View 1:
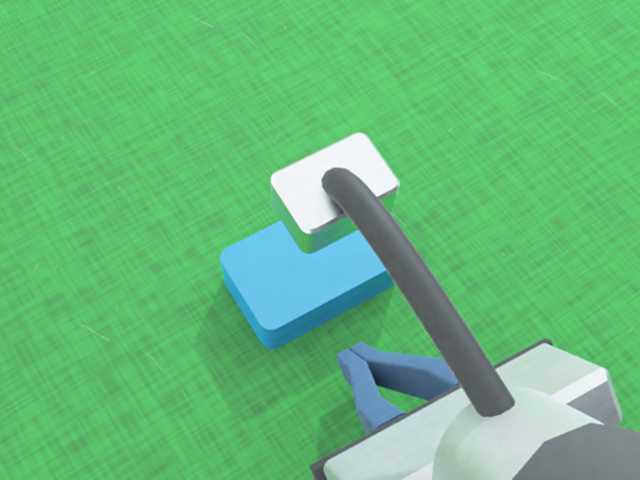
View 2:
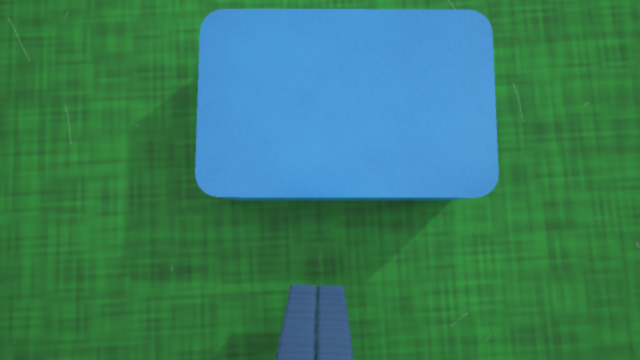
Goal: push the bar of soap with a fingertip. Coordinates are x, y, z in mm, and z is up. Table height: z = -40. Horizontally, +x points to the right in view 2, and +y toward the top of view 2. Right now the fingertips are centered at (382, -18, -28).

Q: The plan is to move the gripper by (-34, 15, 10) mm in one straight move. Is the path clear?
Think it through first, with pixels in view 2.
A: Path of the gripper's tip: (316, 301) to (198, 256)
Height above the table: 12 mm to 22 mm
Nothing is in the way.
Answer: Yes.
